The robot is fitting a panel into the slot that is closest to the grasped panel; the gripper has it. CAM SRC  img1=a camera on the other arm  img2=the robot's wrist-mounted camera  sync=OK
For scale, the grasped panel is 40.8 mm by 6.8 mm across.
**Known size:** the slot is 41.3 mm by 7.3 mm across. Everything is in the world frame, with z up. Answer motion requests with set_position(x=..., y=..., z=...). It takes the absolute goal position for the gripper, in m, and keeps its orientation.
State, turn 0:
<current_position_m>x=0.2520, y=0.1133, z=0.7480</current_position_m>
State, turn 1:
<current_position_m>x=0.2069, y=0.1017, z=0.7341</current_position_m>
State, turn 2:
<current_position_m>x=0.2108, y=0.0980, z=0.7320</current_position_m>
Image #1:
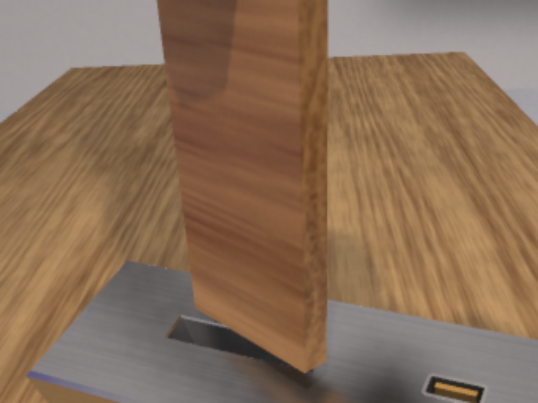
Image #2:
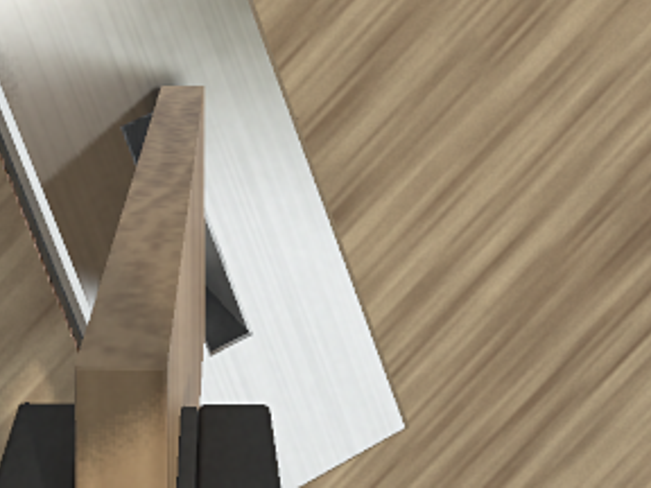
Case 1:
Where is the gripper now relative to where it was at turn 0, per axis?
x=-0.0412, y=-0.0153, z=-0.0160
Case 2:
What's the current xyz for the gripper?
x=0.2108, y=0.0980, z=0.7320
